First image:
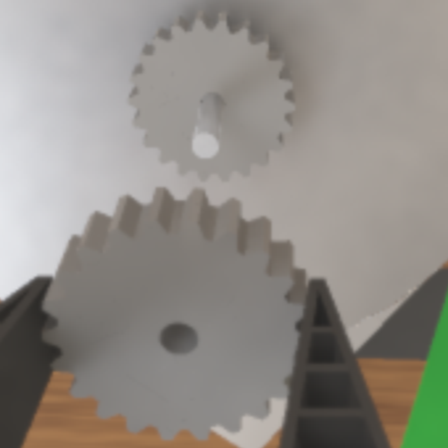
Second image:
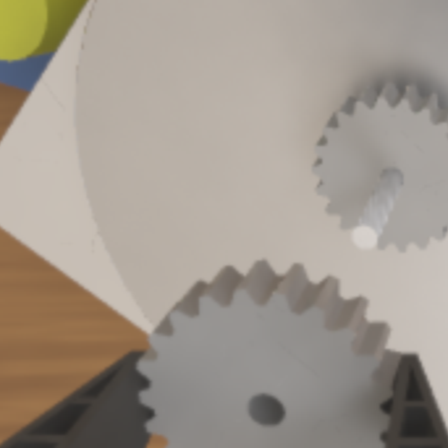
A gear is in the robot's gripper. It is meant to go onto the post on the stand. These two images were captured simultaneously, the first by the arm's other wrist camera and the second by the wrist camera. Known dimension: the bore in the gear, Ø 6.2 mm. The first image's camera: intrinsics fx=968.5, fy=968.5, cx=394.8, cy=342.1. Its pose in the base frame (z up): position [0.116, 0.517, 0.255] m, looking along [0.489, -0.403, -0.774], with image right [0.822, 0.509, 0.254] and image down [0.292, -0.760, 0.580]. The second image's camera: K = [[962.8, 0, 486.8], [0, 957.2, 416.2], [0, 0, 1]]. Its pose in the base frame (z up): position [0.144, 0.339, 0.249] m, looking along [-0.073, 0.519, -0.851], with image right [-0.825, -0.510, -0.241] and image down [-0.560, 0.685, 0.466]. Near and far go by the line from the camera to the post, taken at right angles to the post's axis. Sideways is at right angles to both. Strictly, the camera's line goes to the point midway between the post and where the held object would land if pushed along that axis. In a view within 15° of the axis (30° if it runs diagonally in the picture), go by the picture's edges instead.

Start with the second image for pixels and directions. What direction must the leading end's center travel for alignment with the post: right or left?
Right
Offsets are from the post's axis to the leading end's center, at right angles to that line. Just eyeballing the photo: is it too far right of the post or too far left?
It's too far left.
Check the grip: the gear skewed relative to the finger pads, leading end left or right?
Right
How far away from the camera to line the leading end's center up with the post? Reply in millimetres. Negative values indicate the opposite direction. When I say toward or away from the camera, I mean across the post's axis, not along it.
5.6
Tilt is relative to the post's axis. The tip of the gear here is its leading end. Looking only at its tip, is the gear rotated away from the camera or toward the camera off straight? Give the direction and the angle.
Away from the camera, 5°
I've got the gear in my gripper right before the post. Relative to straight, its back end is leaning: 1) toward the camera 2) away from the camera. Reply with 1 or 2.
1
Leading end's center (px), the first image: (185, 300)
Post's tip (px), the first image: (205, 145)
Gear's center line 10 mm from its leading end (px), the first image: (180, 332)
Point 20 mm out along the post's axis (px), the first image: (200, 175)
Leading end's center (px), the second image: (284, 375)
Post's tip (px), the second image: (364, 237)
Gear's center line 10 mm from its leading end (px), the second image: (269, 404)
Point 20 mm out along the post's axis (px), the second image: (345, 278)
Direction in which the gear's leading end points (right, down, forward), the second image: [0.07, -0.52, 0.85]
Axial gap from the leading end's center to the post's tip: 66.6 mm
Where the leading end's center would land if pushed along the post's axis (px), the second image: (364, 213)
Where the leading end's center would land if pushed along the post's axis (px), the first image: (206, 171)
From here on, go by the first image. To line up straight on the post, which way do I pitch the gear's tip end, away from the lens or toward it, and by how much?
Away from the lens, 5°
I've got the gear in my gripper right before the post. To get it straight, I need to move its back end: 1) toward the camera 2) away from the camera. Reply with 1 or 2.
1
